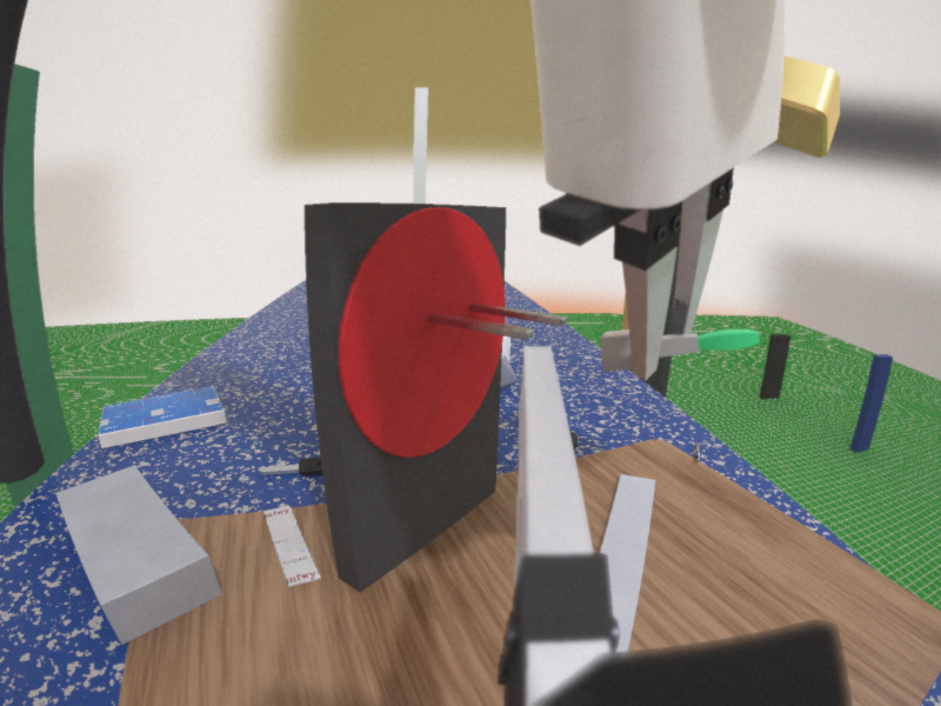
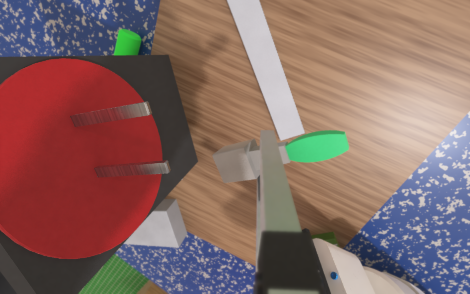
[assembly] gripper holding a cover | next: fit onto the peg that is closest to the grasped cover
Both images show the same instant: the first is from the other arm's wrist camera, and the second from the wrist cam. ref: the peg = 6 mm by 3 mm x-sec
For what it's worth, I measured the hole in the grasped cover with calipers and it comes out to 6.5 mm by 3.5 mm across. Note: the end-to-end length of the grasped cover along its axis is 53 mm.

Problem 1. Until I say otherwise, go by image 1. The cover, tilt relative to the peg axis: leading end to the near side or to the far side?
Near side

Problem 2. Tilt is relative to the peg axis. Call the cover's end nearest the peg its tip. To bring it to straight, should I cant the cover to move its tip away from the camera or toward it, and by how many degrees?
Tip away from the camera, 8°

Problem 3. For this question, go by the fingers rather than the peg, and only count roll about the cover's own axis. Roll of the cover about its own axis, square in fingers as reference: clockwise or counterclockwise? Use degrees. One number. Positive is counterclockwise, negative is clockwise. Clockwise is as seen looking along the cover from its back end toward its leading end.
-21

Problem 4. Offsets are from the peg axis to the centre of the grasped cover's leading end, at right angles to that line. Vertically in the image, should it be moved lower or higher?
Higher

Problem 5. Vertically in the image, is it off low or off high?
Low

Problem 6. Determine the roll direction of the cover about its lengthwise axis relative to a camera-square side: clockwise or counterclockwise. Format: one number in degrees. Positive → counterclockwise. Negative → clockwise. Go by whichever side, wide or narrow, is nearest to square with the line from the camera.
10

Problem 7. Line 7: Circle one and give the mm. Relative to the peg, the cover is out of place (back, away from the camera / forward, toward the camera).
Forward, toward the camera, 1 mm

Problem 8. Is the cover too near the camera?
Yes
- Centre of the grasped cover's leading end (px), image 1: [604, 351]
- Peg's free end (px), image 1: [530, 334]
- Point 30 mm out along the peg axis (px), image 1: [607, 349]
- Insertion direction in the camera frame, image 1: [-0.82, -0.18, 0.55]
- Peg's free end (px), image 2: [168, 166]
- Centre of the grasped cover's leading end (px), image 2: [224, 164]
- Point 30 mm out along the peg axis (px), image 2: [224, 162]
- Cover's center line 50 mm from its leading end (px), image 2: [338, 142]
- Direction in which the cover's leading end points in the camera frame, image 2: [-0.81, 0.19, 0.56]
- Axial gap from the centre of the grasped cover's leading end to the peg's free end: 29 mm
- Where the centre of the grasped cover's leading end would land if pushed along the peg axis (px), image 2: [169, 168]
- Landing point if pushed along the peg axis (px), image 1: [529, 337]
